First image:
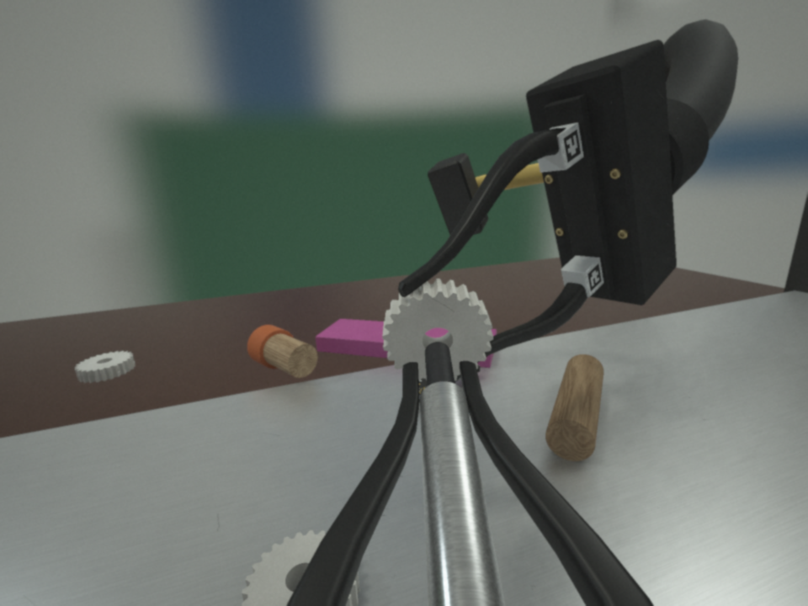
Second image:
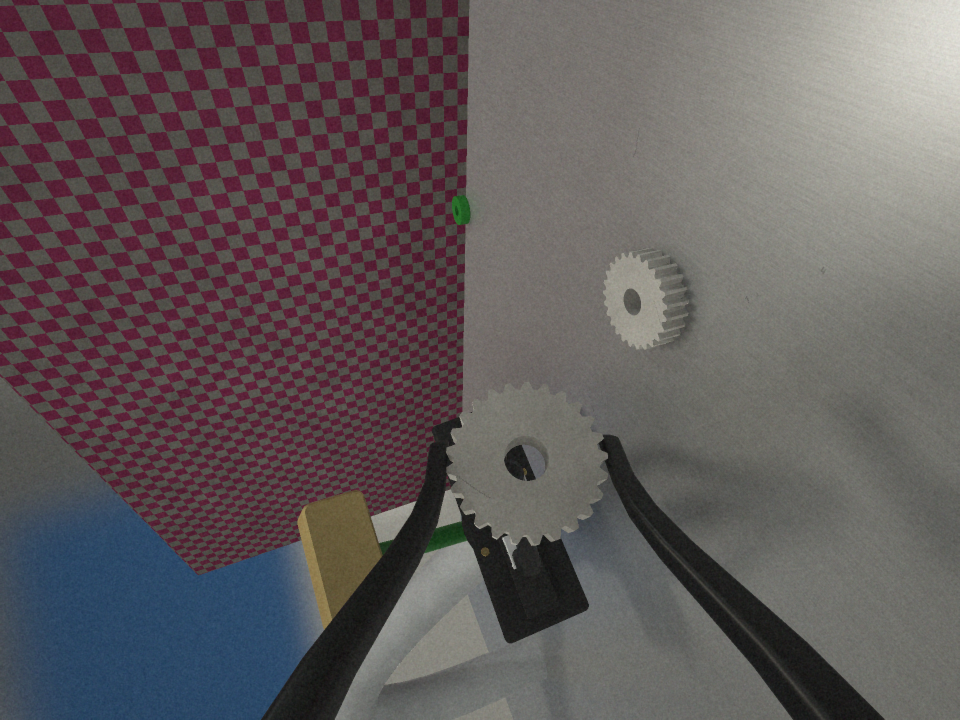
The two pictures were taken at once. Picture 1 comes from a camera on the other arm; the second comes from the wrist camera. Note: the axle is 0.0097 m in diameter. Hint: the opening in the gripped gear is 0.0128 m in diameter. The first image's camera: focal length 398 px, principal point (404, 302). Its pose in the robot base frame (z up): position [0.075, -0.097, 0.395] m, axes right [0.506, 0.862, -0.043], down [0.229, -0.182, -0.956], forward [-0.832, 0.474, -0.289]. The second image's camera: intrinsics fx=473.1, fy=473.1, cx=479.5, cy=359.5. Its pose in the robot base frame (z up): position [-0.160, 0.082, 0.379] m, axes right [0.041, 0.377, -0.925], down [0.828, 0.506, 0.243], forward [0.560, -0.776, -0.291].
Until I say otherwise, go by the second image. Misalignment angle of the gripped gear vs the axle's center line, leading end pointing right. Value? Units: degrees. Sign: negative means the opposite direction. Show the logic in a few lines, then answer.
Leading end at (524, 465)
10 mm back along its center line: (526, 459)
If it were straight, that would be at (526, 459)
The difference has a component of 0.0 px left
At about 3.5 px/mm, that's 0.0 / 3.5 = 0.0 mm
Its rear end leans asin(0.0 / 10) = 0° that way
Answer: 0

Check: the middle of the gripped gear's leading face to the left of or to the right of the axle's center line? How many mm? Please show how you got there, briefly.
Leading end at (524, 465), axle at (509, 473)
Gap along the axis ≈ 12.5 mm
Pushed straight on, it lands at (522, 472)
Its miss has a component of 12.8 px right
Scale that way ≈ 3.03 px/mm
Offset = 12.8 / 3.03 = 4.2 mm
Answer: Right, 4.2 mm
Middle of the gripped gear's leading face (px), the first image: (437, 340)
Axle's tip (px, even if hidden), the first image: (437, 350)
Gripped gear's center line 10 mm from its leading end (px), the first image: (436, 327)
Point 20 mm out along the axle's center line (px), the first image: (433, 322)
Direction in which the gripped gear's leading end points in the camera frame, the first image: [-0.01, 0.48, -0.88]
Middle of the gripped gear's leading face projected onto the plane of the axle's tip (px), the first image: (439, 358)

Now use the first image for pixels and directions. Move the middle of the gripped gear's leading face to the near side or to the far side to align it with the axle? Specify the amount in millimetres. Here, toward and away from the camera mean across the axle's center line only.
Near side, 4.2 mm

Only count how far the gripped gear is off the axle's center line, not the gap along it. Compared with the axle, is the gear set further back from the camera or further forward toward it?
Further back

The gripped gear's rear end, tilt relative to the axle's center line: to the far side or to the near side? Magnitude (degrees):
0°
